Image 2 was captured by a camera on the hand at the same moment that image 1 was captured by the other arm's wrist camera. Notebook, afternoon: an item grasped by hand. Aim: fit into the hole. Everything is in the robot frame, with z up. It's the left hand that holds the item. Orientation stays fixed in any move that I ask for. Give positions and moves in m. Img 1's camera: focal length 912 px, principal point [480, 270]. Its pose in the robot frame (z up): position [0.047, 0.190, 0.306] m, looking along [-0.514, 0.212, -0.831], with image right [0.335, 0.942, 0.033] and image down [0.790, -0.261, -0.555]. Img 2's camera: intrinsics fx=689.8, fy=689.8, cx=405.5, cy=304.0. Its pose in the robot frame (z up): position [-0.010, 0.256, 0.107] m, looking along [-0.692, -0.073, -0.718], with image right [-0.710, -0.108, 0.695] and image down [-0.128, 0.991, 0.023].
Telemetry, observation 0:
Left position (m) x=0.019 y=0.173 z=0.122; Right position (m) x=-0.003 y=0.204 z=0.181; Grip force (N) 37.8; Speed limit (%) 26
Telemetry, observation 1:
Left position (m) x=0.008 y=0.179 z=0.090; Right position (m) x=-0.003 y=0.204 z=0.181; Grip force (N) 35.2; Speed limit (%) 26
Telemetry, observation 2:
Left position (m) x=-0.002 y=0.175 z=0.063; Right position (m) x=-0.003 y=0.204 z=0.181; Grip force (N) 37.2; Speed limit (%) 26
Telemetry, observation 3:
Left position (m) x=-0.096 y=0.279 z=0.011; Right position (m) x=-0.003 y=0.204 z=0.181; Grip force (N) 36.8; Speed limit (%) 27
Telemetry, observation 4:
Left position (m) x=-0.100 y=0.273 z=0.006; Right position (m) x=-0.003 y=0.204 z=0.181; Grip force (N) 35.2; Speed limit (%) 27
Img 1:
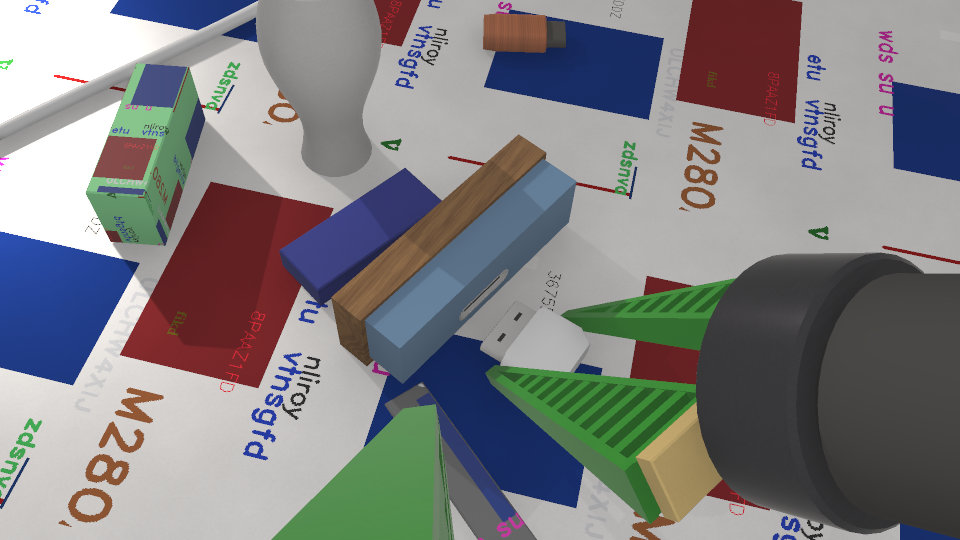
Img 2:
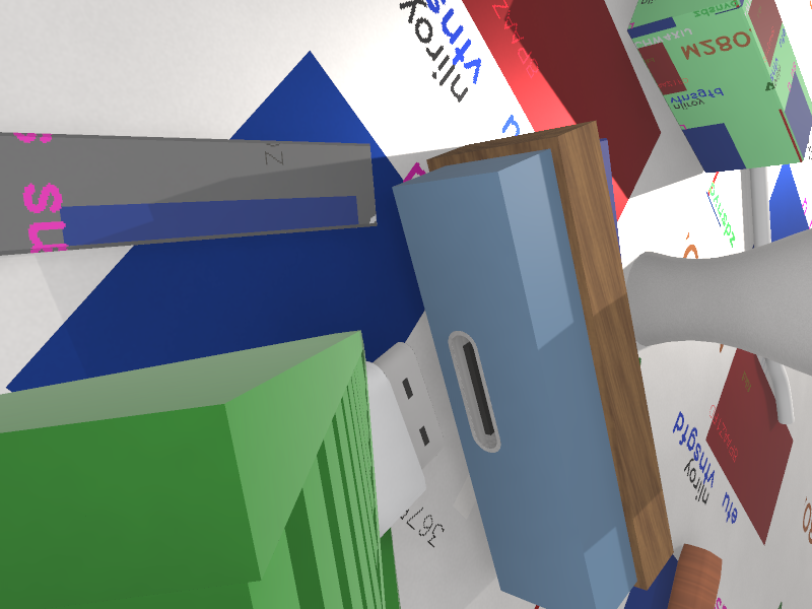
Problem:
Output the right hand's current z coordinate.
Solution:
0.181
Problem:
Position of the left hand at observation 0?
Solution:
x=0.019 y=0.173 z=0.122
